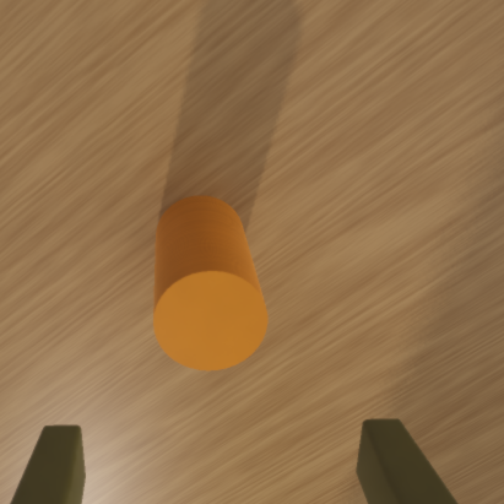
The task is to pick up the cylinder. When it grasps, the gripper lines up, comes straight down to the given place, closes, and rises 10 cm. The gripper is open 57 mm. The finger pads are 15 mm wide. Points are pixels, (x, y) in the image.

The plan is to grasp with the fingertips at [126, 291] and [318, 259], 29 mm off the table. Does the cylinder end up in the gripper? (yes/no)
yes
